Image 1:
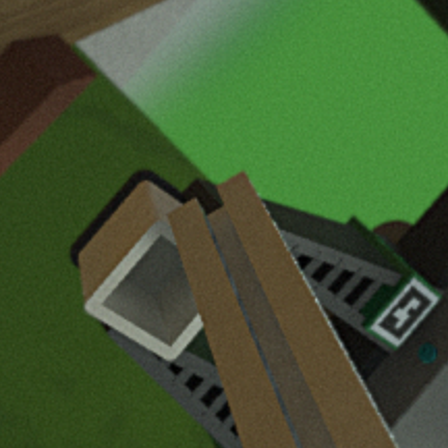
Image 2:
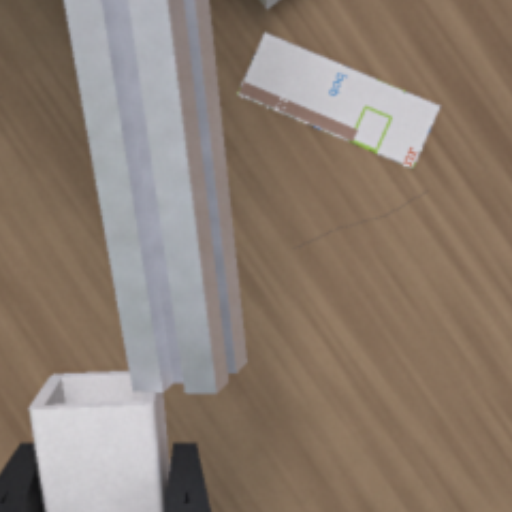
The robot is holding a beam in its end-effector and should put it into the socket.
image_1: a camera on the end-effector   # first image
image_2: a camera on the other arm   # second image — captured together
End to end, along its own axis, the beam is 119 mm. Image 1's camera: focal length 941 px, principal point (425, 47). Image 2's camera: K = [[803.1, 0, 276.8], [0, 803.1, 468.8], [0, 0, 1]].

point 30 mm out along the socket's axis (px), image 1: (193, 379)
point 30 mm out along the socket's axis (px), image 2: (76, 203)
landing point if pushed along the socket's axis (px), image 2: (192, 383)
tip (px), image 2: (191, 376)
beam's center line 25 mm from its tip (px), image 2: (170, 226)

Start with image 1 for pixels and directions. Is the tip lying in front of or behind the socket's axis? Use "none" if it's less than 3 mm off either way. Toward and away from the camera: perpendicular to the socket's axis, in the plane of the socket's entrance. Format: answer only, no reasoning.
in front

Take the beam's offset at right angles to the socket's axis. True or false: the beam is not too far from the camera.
True
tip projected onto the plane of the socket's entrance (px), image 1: (223, 221)
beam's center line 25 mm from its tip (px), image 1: (257, 296)

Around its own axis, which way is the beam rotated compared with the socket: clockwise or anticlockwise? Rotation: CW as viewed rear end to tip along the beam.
clockwise

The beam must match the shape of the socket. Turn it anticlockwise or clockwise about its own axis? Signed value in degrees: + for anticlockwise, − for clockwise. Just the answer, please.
20.9

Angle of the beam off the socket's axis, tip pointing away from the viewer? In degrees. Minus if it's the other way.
-4.2

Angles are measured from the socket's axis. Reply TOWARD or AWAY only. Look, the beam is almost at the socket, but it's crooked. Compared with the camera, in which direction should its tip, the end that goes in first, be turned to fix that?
AWAY
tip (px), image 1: (225, 224)
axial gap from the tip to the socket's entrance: 1.3 mm
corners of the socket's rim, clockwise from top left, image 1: (160, 234), (227, 279), (170, 347), (100, 304)
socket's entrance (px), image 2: (99, 388)
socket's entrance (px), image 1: (165, 291)

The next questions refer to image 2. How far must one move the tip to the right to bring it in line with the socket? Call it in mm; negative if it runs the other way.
-15.7

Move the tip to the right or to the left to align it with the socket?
left
